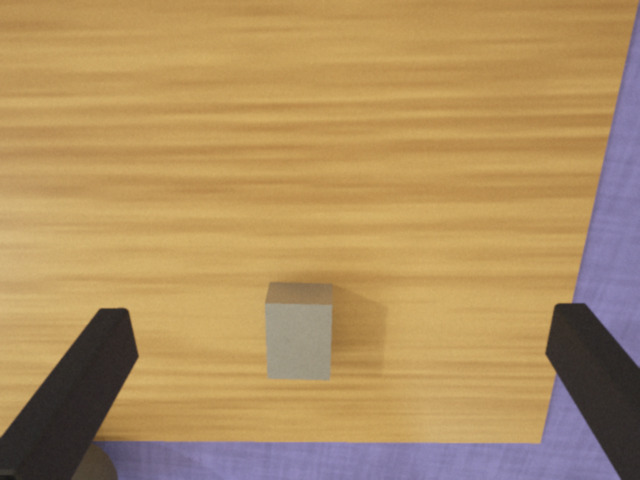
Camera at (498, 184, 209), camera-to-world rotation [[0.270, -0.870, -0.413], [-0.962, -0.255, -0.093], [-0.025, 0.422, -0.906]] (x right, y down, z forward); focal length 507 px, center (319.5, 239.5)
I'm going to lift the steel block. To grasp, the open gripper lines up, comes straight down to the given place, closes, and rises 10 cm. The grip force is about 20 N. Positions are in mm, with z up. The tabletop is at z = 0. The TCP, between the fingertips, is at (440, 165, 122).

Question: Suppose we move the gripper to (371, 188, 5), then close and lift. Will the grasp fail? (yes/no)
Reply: yes

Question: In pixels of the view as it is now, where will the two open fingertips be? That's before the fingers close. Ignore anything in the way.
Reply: (158, 290) and (339, 288)

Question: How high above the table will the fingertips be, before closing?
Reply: 5 mm
